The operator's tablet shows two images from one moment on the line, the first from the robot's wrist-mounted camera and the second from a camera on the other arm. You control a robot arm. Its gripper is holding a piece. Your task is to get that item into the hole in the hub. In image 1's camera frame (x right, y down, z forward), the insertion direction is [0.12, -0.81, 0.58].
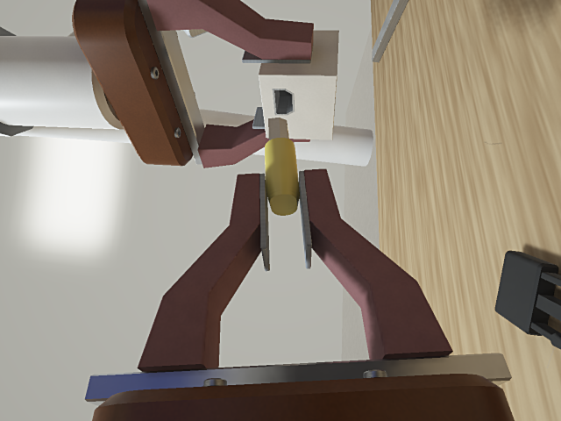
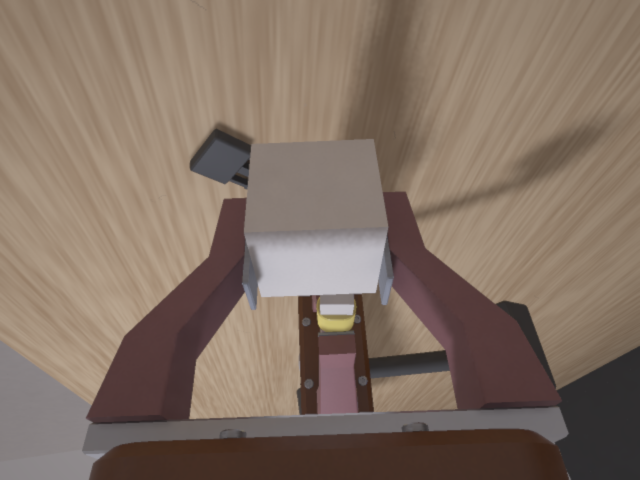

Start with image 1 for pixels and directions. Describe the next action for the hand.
Tilt the piece's tail end 9 degrees left and 2 degrees away from the camera, pivoting on its tip. Roll it 3 degrees clockwise, as seen from its tail end. Shift the piece 3 mm away from the camera. Then guide it straight in.
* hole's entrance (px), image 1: (283, 102)
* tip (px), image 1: (279, 129)
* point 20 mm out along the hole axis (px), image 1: (278, 134)
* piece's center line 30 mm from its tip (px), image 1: (282, 187)
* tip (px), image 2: (336, 295)
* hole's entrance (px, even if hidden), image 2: (329, 267)
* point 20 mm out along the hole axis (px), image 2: (329, 296)
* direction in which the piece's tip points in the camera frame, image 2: [-0.03, -0.45, -0.89]
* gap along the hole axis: 20 mm
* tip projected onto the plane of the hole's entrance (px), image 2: (337, 266)
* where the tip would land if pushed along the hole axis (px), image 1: (284, 97)
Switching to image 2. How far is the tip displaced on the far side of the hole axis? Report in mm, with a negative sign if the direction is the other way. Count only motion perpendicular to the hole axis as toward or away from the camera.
0
